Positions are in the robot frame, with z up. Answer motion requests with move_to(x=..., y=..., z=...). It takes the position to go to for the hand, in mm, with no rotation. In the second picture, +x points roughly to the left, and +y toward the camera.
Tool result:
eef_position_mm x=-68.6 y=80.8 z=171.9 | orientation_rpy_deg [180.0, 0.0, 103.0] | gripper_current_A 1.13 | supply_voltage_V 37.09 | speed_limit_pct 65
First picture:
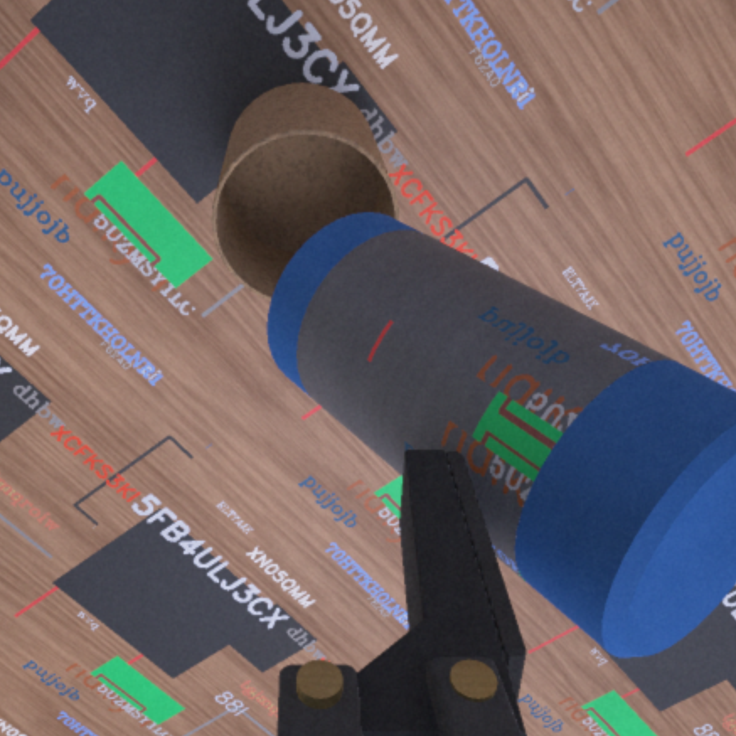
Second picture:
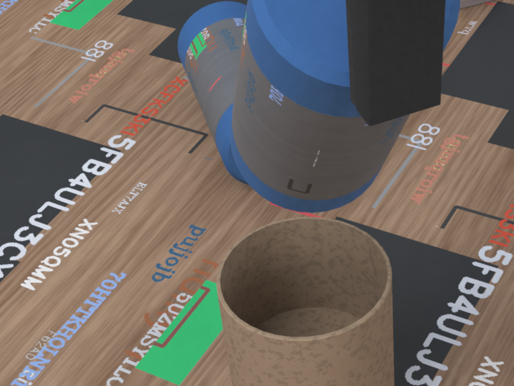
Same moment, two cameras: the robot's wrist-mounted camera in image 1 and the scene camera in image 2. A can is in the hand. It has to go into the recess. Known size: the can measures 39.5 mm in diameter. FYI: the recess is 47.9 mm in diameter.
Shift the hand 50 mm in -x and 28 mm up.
move_to(x=-118.6, y=80.8, z=199.9)

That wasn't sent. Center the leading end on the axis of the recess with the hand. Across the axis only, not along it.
move_to(x=-65.0, y=74.8, z=171.9)
